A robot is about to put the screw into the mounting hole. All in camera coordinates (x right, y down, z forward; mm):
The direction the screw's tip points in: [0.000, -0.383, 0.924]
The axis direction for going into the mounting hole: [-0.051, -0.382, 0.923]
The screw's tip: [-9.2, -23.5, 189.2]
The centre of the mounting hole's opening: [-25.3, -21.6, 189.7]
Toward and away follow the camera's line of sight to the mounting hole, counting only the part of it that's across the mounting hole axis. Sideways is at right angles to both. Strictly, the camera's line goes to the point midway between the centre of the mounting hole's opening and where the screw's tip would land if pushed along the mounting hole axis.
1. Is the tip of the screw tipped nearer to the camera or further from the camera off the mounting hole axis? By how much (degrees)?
0.5° nearer
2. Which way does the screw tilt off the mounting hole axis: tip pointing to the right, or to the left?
Right
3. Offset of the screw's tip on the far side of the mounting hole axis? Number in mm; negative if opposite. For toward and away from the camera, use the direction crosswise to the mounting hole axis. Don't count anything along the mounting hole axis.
-4.3
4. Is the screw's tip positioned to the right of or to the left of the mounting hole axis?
Right
